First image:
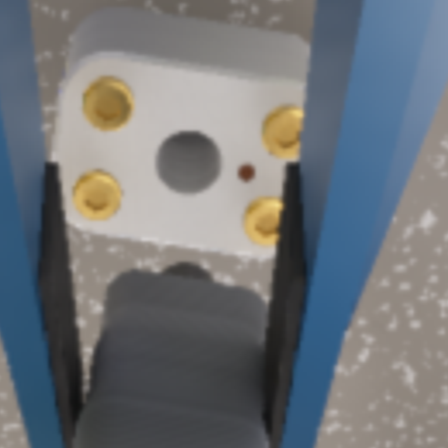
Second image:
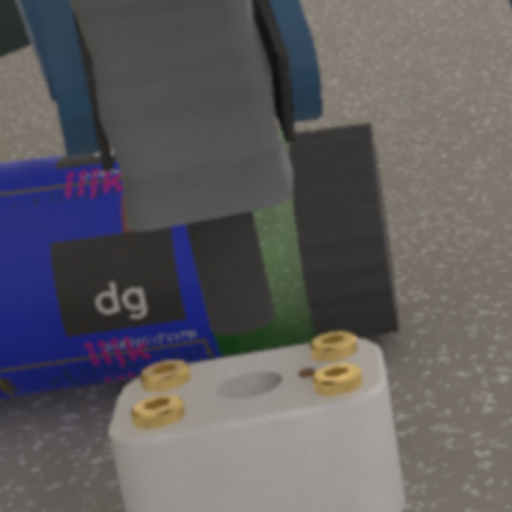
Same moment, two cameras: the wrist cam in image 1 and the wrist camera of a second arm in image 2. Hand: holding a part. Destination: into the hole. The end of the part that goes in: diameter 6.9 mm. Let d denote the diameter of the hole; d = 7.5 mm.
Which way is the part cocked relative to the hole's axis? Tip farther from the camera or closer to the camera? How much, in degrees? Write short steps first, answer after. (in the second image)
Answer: If it were straight, the part would be seen about 71° from end-on
It's seen about 71° from end-on
Its rear end leans 71 - 71 = 0°
Answer: 0 degrees
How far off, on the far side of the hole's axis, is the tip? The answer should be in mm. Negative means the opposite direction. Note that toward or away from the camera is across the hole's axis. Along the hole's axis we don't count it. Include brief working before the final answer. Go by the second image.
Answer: The second image: tip at (243, 322), hole at (249, 384)
The first image: tip at (185, 289), hole at (188, 163)
Let g be the gap along the axis, d the offset away from the second image's camera, and s the offset to the right in the second image
s ≈ 0.5 mm
In the second image it looks 6.7 mm out along the axis: 0.93 g + 0.37 d = 6.7
In the first image it looks 13.3 mm out along the axis: 0.39 g - 0.92 d + 0.07 s = 13.3
Solving: g = 11.1 mm, d = -9.7 mm
Answer: -9.7
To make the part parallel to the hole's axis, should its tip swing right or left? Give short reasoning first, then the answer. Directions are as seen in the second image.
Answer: Tip at (243, 322)
30 mm back along its center line: (179, 49)
If it were straight, that would be at (194, 46)
The difference has a component of 15.0 px left
At about 10.36 px/mm, that's 15.0 / 10.36 = 1.4 mm
Its rear end leans asin(1.4 / 30) = 3° that way, so its tip points right
Answer: Left
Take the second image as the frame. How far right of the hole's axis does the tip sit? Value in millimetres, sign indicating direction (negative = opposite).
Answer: 0.5
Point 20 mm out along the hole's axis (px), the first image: (187, 244)
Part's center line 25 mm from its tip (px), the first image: (171, 418)
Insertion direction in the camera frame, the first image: [0.01, -0.63, 0.78]
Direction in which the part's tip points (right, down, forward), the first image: [0.06, -0.63, 0.78]
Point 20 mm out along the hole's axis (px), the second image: (220, 220)
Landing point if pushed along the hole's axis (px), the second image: (260, 415)
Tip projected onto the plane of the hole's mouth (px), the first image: (186, 243)
